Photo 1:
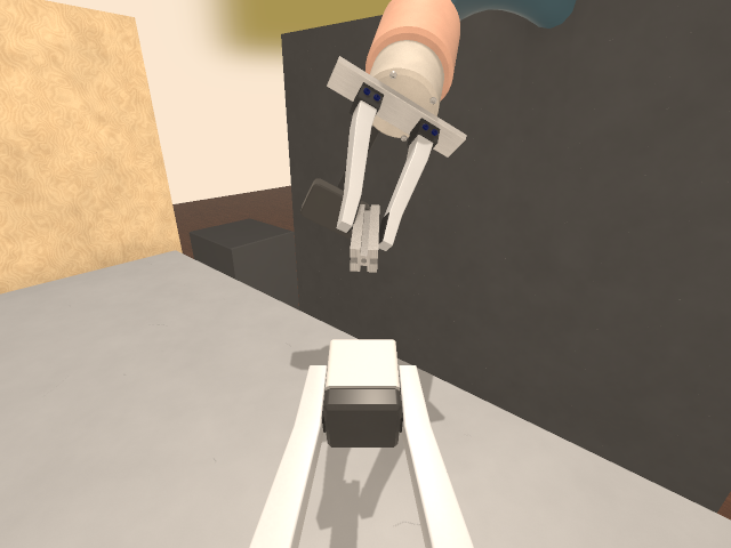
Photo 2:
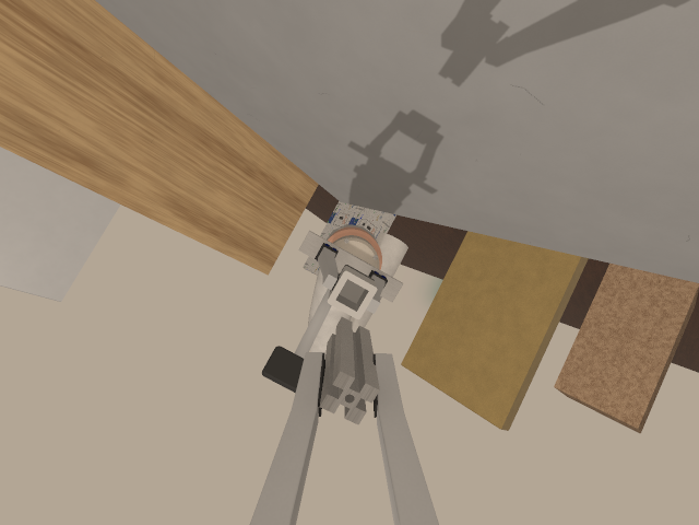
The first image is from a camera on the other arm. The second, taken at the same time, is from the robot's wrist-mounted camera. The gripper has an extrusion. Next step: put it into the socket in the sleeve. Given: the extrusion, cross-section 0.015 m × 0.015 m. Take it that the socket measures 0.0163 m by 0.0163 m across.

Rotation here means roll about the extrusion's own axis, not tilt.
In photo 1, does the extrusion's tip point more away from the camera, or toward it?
toward

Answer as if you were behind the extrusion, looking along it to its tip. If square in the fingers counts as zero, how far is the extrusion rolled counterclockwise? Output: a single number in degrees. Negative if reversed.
-27

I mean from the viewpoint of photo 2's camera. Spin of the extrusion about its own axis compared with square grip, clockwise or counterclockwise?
clockwise

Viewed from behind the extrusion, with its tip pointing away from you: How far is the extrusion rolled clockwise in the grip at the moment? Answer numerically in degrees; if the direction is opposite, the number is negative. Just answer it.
27
